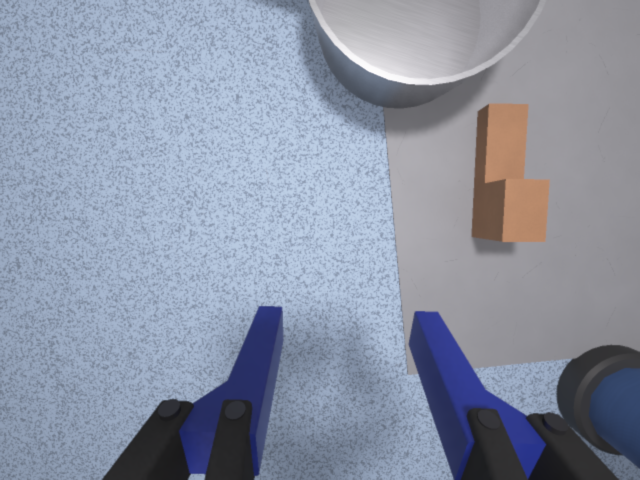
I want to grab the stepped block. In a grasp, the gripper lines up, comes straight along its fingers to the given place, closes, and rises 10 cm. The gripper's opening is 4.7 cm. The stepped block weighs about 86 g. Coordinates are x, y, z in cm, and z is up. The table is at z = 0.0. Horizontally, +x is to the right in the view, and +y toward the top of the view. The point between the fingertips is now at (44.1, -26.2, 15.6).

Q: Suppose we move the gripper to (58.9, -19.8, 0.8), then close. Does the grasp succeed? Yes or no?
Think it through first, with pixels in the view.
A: Open fingertips: (485, 185) and (542, 187)
Their height above the table: 0.8 cm
Way in: a finger hits the stepped block at (503, 212).
Answer: No

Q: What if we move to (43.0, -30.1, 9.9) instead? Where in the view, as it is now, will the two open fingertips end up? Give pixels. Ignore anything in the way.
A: (276, 356) and (359, 359)

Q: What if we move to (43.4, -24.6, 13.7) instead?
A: (272, 272) and (383, 276)
